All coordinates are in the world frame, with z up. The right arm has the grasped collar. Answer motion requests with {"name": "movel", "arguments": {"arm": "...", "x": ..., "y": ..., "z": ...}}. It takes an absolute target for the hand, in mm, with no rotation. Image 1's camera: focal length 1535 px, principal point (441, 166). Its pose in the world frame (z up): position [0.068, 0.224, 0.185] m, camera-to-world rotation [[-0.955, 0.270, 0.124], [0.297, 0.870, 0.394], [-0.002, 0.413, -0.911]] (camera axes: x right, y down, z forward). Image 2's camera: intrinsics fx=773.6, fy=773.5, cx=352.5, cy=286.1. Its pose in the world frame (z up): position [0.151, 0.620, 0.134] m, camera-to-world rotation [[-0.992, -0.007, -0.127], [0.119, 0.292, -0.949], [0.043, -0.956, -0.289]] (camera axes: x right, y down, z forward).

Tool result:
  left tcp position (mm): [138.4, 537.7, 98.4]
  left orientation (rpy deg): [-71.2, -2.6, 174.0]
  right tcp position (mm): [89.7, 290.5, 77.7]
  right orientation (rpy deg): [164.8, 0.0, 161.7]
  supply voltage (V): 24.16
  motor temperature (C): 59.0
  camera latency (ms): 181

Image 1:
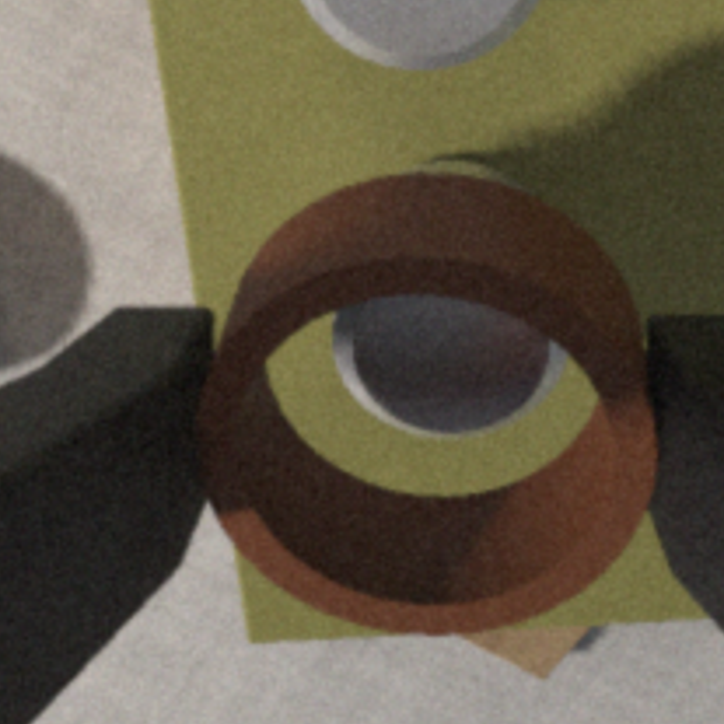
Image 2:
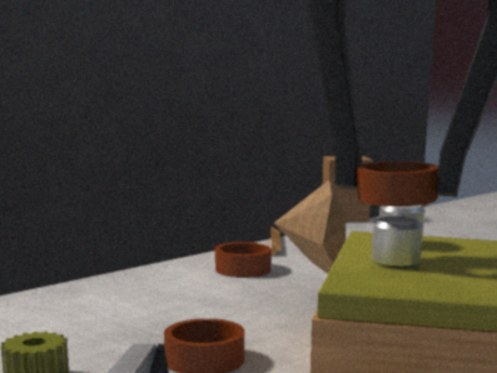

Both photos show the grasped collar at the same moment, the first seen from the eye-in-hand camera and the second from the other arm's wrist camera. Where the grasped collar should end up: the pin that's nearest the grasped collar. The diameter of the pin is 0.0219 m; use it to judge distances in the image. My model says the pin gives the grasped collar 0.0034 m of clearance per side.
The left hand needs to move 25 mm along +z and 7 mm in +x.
{"name": "movel", "arguments": {"arm": "left", "x": 145.4, "y": 537.7, "z": 123.4}}
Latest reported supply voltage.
24.16 V
